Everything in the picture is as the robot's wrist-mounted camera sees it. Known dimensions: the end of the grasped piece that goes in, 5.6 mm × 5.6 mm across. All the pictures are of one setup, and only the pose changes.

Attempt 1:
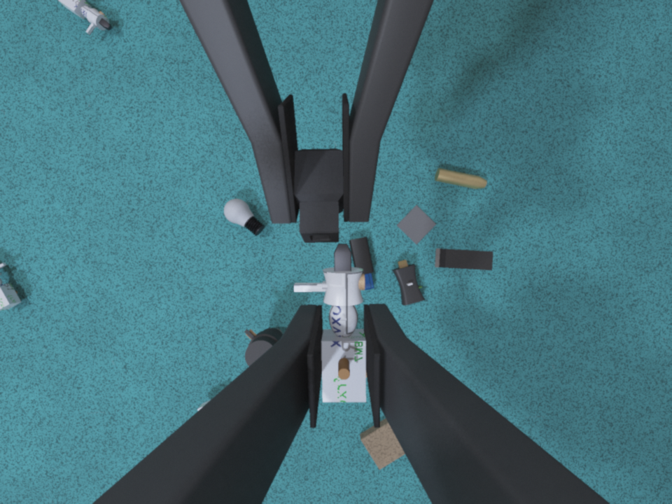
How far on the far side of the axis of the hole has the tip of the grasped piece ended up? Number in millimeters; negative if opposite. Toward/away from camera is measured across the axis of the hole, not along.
4.9
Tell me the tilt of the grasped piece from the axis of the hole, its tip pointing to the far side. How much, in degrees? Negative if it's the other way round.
-19
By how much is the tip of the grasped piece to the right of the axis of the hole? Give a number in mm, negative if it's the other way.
7.1
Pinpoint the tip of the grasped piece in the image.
(342, 243)

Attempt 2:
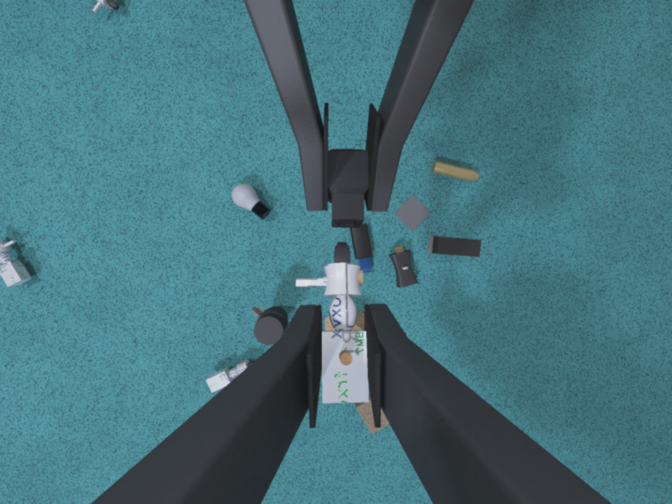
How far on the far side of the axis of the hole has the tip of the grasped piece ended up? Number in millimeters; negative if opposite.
-2.6
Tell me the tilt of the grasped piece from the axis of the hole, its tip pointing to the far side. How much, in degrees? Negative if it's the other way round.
3
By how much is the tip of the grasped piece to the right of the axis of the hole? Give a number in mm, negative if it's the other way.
-2.1
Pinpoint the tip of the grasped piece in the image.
(341, 242)

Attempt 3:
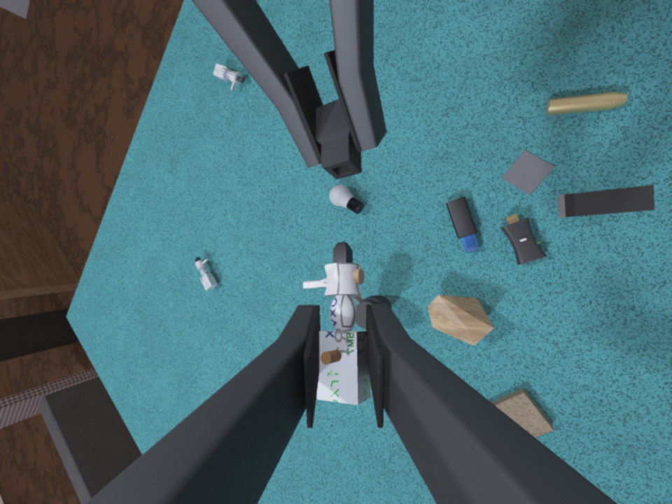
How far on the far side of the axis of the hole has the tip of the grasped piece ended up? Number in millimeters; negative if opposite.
0.1
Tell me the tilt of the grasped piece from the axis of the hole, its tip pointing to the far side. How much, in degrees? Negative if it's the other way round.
0
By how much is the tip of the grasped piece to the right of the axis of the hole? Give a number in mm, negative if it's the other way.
-0.2
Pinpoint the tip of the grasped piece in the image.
(342, 242)

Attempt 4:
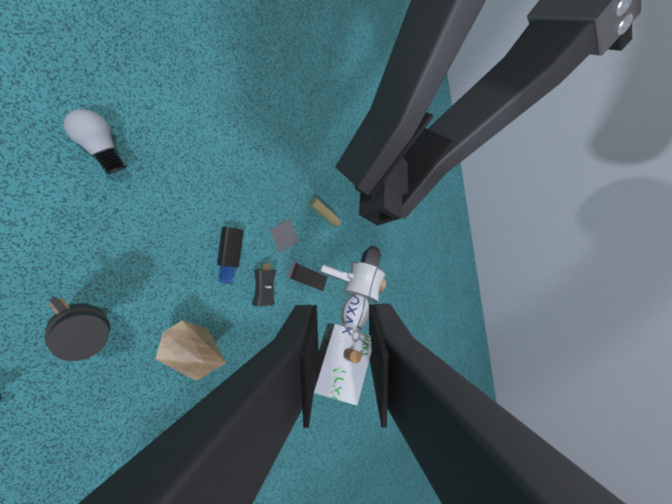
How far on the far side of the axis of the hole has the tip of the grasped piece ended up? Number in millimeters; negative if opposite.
1.5
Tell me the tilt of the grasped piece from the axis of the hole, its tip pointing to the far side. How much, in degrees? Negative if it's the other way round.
0
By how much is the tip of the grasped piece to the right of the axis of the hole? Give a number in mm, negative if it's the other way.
-2.0
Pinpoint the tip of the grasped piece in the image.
(373, 247)
